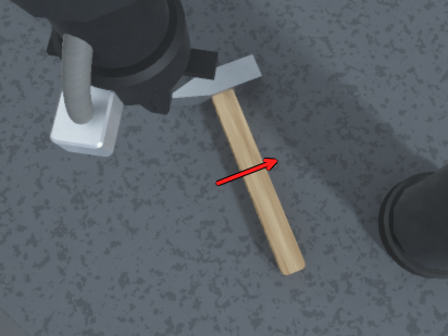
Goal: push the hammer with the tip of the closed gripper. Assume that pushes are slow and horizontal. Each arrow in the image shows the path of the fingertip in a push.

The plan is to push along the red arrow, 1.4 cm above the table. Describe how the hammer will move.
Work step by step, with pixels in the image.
The push goes from [217, 183] to [274, 161].
In the image, it goes mostly right.
The center of mass is at [225, 93].
The push's line passes below the center of mass.
Pushing right, below the center of mass, turns it counterclockwise.
Answer: It slides, and turns counterclockwise by about 25° (seen from above).
